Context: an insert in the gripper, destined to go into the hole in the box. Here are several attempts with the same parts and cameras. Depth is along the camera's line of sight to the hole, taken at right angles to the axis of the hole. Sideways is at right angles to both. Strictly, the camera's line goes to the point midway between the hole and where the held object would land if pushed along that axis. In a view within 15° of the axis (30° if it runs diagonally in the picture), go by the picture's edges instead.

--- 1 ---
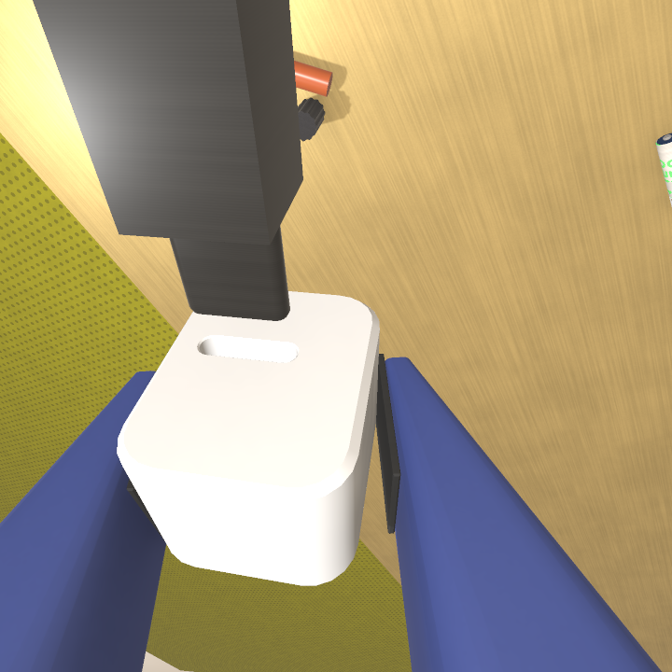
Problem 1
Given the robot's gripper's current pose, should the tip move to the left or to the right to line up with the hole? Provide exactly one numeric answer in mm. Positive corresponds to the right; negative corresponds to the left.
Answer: 0.0
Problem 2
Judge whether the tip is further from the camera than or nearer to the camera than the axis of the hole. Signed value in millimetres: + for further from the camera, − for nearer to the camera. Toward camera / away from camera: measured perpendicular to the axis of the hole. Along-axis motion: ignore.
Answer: 0.0
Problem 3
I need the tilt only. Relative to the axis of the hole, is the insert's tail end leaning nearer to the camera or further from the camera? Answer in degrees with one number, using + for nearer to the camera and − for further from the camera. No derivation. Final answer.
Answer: -0.1
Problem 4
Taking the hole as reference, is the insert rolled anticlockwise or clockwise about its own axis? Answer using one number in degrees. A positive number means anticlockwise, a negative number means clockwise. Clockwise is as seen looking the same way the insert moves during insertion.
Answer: 0.0
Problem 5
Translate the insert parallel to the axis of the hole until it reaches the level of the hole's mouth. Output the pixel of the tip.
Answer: [247, 348]
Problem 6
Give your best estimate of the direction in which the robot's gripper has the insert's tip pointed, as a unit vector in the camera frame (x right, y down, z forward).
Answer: [0.03, 0.74, 0.67]

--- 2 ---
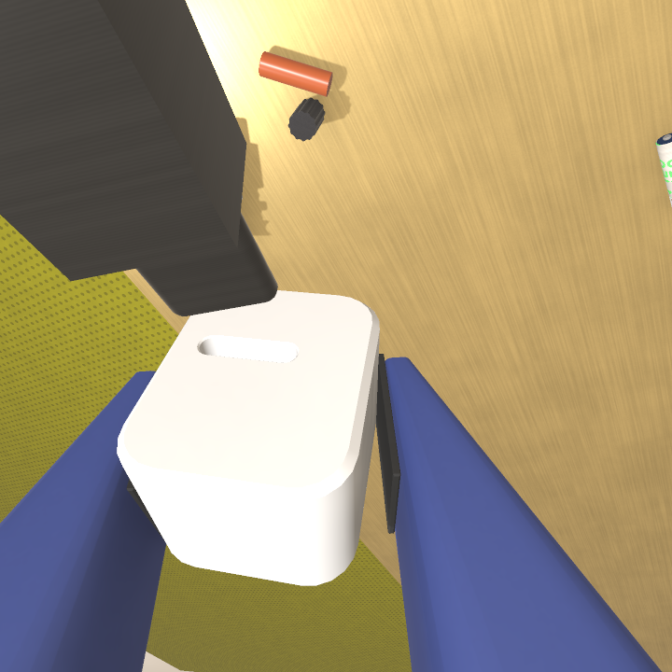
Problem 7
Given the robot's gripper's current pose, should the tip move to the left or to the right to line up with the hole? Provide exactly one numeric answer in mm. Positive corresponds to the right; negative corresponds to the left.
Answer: +1.3
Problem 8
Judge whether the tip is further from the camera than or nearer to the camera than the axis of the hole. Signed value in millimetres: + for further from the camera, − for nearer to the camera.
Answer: -2.3
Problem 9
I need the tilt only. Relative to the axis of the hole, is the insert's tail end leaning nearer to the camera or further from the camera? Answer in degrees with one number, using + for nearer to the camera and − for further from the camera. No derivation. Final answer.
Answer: +11.3
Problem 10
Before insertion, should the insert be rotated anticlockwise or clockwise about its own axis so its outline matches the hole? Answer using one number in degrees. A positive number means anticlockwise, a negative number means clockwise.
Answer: -10.9
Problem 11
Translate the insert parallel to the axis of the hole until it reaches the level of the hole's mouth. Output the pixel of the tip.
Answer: [240, 363]
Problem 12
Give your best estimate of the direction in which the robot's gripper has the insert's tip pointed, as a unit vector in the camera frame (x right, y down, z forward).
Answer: [0.22, 0.53, 0.82]

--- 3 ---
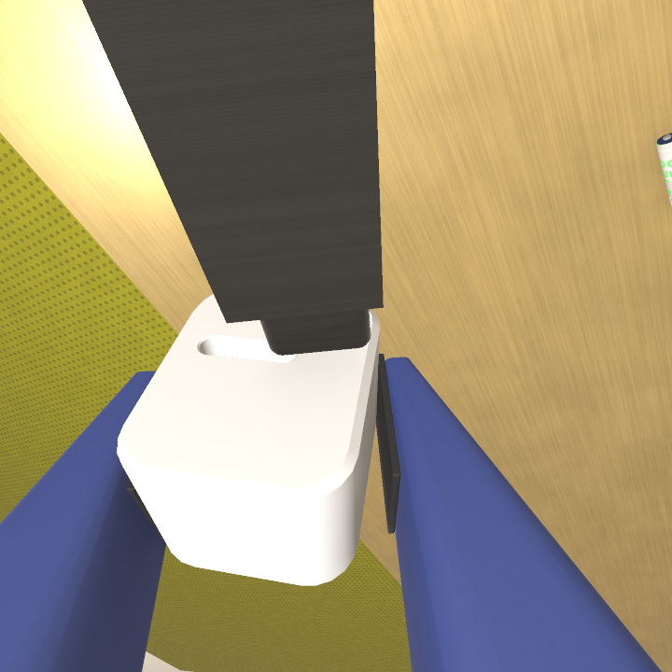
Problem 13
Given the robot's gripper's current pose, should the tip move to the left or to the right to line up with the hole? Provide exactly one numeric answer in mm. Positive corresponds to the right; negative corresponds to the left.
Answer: -9.0
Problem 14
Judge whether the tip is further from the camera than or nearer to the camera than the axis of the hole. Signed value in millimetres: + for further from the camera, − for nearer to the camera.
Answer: -3.0
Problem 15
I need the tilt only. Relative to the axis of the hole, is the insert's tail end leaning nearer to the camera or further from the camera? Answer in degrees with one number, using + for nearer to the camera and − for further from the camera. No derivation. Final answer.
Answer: +10.6
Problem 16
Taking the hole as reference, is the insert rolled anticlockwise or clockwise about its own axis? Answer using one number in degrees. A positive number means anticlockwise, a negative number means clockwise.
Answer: +12.1
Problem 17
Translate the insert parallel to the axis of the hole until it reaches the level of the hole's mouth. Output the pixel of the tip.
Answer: [321, 354]
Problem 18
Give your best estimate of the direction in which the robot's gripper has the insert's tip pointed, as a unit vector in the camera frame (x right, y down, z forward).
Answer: [0.10, 0.59, 0.80]

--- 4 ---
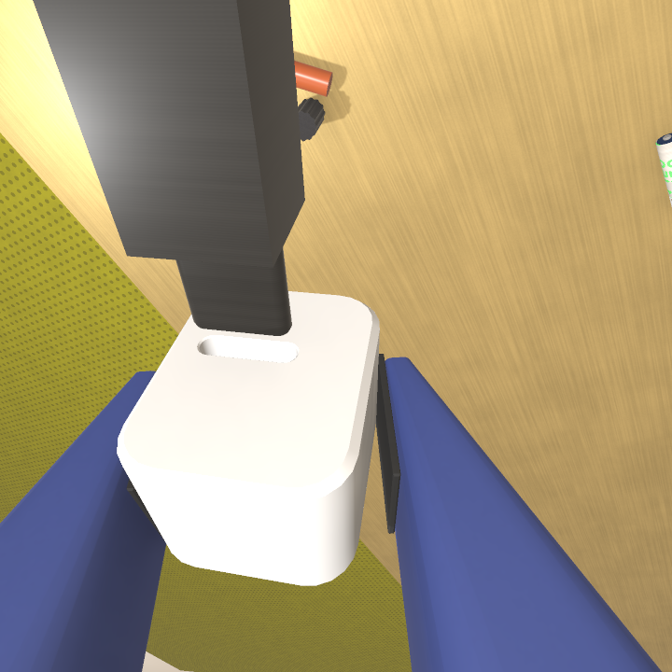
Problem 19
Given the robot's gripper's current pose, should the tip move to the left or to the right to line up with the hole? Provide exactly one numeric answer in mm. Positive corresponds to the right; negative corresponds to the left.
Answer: 0.0
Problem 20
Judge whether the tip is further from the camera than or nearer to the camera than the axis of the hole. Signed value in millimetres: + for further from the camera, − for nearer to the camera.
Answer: 0.0
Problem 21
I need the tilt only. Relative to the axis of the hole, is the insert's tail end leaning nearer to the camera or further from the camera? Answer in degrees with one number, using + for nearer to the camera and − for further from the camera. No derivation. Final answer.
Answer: 0.0
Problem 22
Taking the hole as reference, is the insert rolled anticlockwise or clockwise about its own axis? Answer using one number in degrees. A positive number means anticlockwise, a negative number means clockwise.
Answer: 0.0
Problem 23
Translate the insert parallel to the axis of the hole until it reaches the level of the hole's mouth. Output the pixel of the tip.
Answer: [247, 348]
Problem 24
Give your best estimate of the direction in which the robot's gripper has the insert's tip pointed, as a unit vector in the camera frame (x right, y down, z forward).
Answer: [0.03, 0.74, 0.67]

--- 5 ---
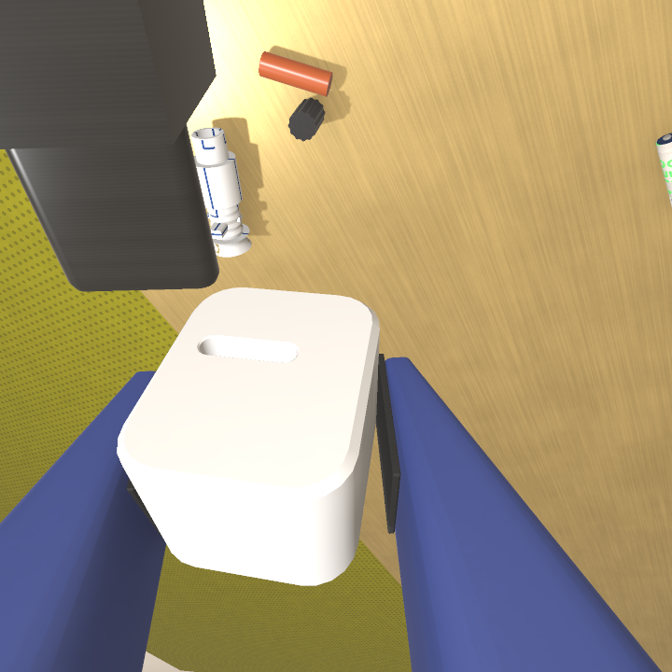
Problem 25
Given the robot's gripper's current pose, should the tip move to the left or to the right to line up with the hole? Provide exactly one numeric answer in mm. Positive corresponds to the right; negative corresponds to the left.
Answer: +7.8
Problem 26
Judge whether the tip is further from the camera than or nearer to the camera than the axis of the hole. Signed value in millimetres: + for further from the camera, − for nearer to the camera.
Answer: -10.0
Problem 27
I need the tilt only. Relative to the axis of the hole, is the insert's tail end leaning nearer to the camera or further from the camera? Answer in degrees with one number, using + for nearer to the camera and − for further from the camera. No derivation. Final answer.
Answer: 0.0
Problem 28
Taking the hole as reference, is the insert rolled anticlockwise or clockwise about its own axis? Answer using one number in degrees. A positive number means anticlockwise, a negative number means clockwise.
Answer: +10.3
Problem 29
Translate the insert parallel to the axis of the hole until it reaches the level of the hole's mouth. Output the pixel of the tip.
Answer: [197, 426]
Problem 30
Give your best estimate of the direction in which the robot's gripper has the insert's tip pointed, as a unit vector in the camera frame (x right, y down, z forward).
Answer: [0.03, 0.74, 0.67]

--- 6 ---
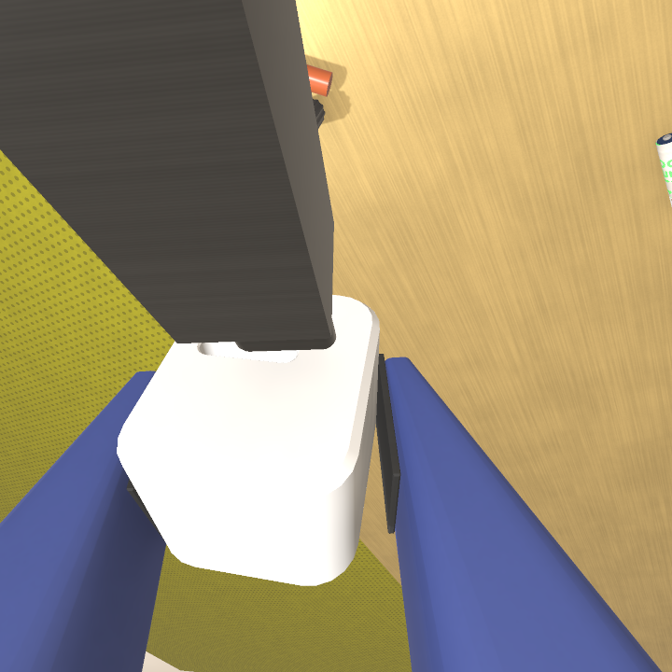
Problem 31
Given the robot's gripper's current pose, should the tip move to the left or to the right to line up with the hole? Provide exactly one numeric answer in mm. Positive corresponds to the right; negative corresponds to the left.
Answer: -4.9
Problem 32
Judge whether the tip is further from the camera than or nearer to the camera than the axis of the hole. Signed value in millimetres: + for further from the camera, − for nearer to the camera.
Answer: -2.1
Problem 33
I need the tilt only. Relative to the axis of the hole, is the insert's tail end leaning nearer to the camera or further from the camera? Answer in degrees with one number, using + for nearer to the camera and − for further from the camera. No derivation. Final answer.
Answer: +19.8
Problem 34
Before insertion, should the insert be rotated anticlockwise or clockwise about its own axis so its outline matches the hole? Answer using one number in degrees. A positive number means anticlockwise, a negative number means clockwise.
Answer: -7.6
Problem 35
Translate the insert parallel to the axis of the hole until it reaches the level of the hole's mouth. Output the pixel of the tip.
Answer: [288, 353]
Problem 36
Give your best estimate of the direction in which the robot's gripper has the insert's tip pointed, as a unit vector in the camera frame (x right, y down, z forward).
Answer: [0.11, 0.45, 0.89]

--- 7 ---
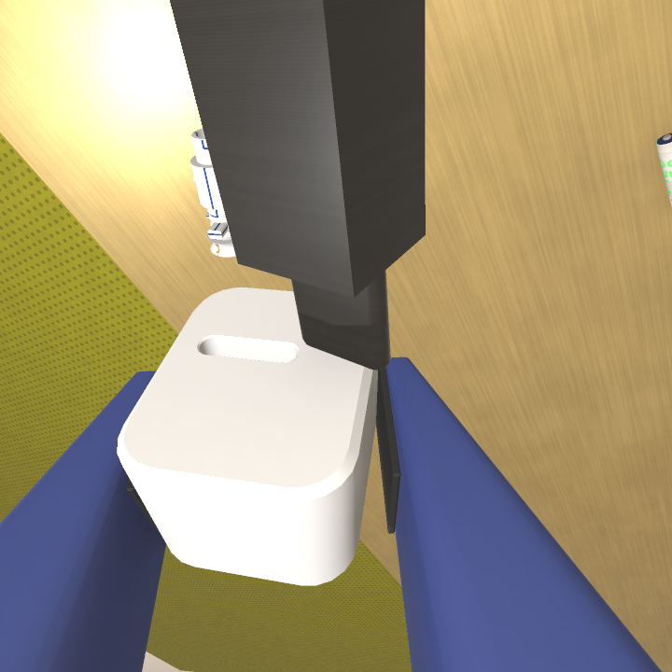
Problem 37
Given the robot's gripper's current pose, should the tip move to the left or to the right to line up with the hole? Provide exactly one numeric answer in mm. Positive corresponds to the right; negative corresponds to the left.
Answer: -11.8
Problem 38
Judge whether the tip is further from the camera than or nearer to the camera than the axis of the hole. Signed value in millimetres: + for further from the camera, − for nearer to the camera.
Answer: -4.4
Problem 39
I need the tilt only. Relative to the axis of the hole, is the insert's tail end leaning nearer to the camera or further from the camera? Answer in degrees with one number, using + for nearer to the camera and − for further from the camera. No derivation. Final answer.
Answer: -5.7
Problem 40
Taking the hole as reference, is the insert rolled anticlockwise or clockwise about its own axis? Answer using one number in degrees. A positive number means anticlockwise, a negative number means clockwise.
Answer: -25.4
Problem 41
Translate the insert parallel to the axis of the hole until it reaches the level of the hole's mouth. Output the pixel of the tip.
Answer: [345, 361]
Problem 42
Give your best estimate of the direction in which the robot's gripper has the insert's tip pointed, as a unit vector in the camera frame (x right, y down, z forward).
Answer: [0.11, 0.79, 0.60]
